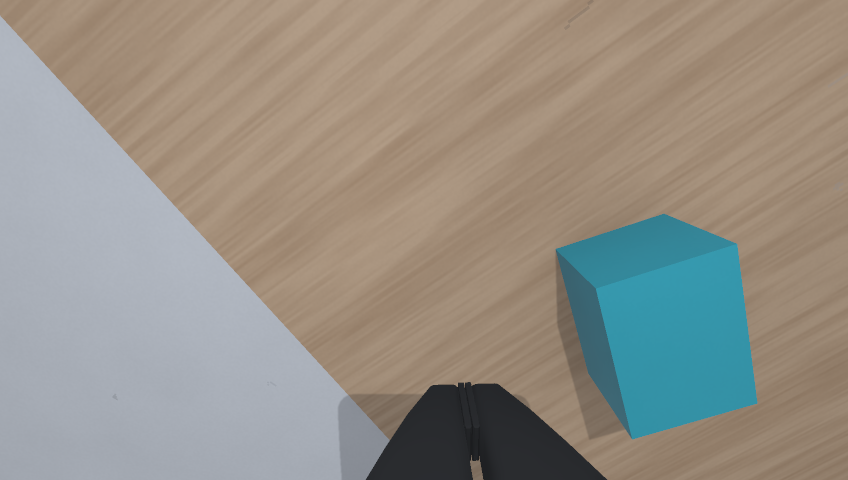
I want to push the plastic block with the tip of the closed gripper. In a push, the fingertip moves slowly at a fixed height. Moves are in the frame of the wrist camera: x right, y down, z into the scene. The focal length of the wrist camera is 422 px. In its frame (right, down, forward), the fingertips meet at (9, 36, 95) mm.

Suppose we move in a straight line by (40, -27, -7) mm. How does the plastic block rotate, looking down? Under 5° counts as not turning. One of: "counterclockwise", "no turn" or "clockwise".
clockwise
